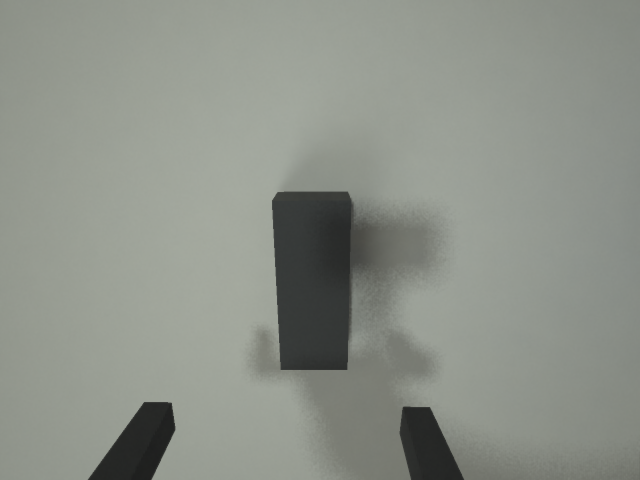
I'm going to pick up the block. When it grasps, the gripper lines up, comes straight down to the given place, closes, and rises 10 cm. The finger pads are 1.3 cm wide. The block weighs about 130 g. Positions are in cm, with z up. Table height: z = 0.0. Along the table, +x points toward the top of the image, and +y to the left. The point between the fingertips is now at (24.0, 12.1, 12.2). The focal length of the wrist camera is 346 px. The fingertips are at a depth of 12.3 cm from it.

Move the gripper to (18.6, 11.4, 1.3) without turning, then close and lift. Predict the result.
It's held firmly, and lifts cleanly.

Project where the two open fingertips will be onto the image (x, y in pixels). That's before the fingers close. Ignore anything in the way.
(255, 351) and (370, 353)
